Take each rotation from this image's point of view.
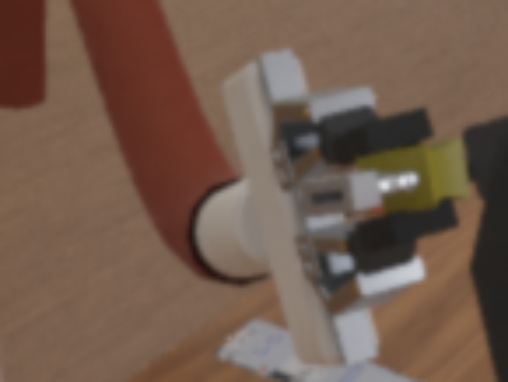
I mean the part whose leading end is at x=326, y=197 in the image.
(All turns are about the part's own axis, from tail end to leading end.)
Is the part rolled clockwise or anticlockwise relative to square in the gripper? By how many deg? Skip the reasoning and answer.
7 degrees clockwise
